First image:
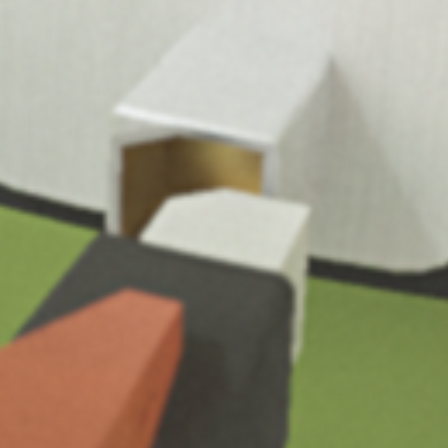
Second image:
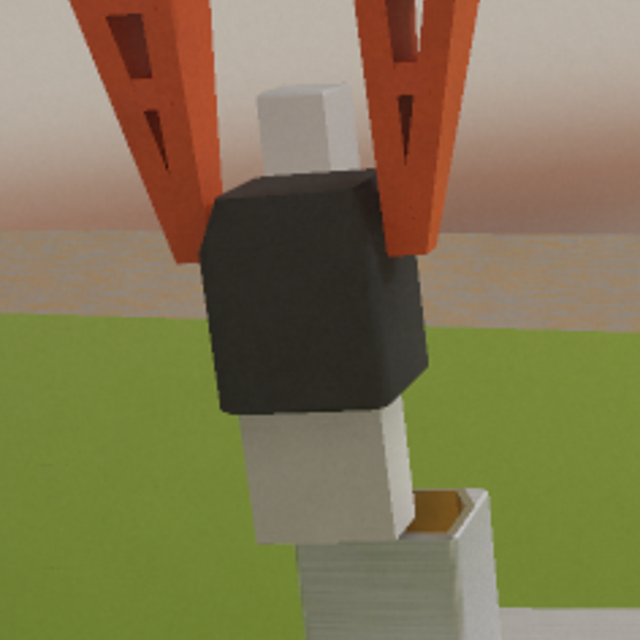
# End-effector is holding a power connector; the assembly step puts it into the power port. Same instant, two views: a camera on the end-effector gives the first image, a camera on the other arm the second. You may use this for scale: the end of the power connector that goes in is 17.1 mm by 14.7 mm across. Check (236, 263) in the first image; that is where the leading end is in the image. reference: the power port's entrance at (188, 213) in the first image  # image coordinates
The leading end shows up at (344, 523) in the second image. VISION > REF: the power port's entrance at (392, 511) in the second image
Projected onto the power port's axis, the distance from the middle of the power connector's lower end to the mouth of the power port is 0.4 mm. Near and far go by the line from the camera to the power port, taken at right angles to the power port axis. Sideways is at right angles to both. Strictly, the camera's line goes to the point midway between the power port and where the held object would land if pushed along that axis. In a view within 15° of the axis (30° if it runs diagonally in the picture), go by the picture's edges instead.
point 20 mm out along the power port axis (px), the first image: (126, 303)
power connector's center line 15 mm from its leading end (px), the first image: (194, 336)
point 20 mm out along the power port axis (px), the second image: (376, 353)
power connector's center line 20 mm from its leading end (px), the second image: (323, 362)
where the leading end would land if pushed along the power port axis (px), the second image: (344, 526)
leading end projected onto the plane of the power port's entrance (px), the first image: (237, 262)
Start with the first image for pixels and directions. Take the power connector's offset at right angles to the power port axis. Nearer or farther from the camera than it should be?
farther
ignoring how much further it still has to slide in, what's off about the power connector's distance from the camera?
it's too far
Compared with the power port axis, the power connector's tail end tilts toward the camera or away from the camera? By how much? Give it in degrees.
away, 2 deg
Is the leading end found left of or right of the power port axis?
right
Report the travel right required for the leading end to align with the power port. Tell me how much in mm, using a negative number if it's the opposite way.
-7
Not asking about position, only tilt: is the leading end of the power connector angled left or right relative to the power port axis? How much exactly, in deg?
0 deg
